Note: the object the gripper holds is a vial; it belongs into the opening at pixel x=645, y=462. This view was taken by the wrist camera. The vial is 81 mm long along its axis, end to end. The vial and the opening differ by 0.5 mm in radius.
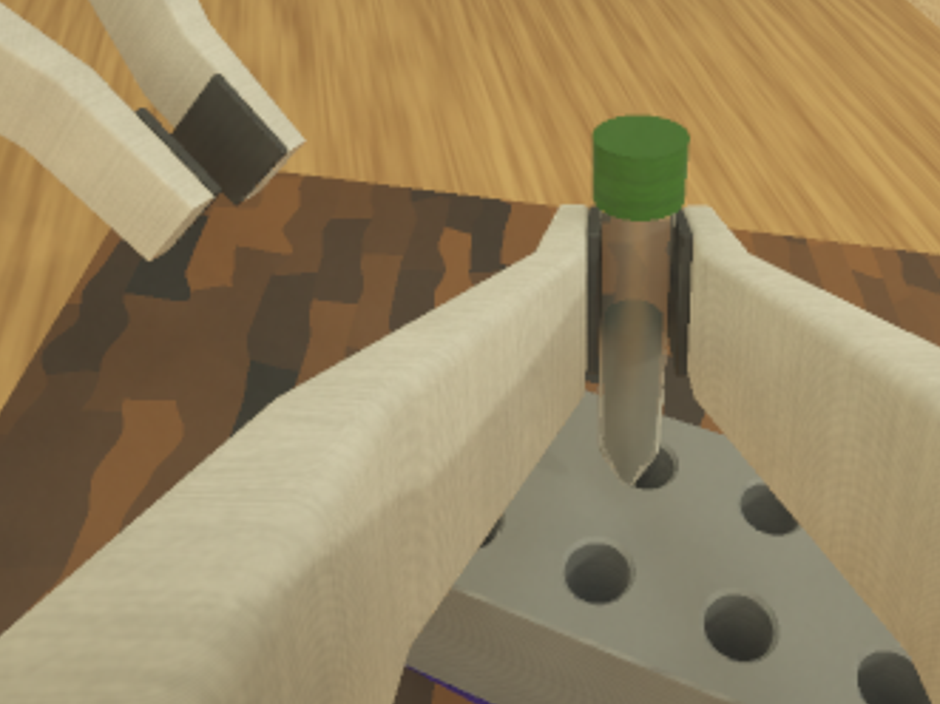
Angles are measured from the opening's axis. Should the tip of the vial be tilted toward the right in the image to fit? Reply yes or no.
no

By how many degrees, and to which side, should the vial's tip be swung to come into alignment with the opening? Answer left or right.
2.5 degrees, left

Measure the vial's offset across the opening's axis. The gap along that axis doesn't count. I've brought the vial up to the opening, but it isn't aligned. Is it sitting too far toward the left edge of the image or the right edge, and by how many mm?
The left edge, 3.5 mm

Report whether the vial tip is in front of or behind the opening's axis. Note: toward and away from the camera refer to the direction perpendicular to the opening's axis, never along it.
in front

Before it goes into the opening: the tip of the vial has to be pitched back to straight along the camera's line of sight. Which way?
Away from the lens

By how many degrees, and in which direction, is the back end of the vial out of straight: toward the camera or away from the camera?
2.6°, away from the camera
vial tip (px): (627, 480)
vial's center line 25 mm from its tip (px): (630, 395)
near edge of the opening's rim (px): (642, 486)
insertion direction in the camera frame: [-0.05, 0.78, 0.62]
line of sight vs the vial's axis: 40.2 deg
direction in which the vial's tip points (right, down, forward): [-0.01, 0.81, 0.58]
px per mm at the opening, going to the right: 4.3
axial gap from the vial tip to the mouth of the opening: 9.2 mm
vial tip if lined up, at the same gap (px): (648, 436)
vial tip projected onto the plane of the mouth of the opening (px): (624, 506)
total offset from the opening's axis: 13.3 mm
